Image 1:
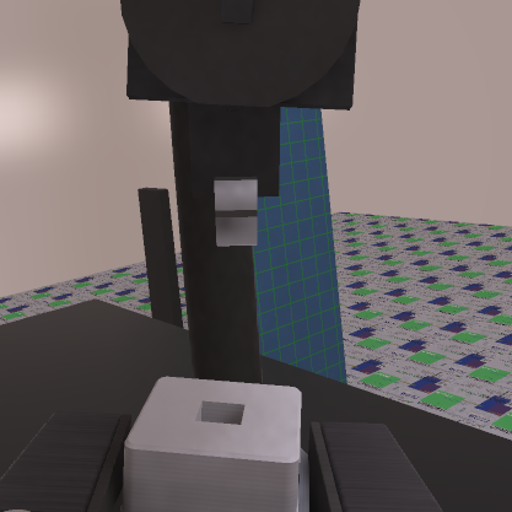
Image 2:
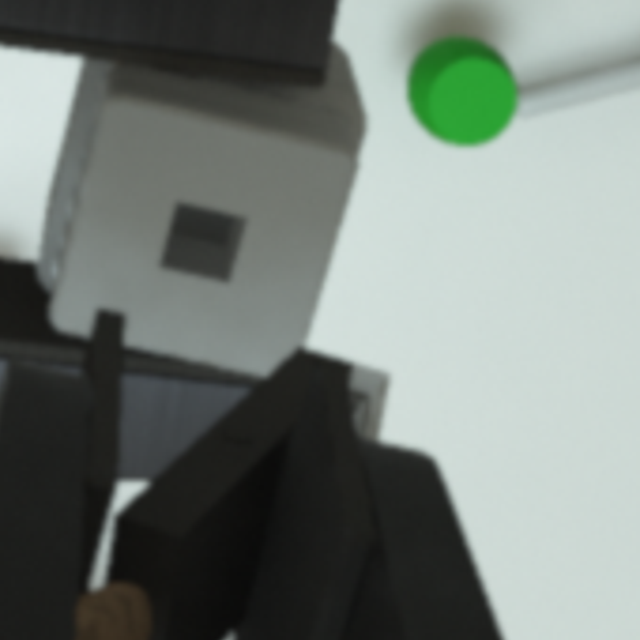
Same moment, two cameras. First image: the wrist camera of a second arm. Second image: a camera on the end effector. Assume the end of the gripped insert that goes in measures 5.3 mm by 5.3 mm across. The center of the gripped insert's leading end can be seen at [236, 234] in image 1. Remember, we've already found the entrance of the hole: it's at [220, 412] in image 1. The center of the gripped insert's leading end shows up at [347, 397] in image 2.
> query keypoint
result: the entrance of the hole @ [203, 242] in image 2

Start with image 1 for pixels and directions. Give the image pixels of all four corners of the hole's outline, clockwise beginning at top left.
[201, 400], [245, 404], [240, 424], [195, 420]

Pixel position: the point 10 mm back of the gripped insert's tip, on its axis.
[235, 169]

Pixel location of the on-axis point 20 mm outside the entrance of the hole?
[228, 250]

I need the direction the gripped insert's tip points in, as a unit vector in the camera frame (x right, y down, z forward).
[0.01, 0.88, 0.48]

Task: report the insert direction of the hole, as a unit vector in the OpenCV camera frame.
[-0.05, 1.00, 0.08]

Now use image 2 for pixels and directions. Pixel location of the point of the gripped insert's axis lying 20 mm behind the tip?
[236, 514]

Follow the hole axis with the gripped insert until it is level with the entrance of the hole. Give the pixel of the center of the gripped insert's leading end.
[323, 271]

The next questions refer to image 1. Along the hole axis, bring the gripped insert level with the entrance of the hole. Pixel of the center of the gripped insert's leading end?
[230, 381]

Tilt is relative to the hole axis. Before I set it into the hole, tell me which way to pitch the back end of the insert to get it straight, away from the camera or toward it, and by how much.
Away from the camera by 24°

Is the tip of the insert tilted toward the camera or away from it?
away

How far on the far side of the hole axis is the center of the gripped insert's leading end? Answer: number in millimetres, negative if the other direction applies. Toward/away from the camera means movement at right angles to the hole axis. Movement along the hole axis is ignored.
+9.3

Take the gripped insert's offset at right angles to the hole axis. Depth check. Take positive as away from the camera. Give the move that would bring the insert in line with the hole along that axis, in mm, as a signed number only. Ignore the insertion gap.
-9.3

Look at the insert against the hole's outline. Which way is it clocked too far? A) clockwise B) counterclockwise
B

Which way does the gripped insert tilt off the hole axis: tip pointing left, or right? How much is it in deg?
3 degrees right

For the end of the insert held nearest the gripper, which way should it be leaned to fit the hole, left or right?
right

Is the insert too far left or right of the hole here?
right

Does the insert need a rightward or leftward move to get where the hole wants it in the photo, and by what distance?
Leftward, 1.0 mm

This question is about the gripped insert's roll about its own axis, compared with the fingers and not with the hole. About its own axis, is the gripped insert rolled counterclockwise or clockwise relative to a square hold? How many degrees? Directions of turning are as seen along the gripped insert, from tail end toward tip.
6 degrees counterclockwise
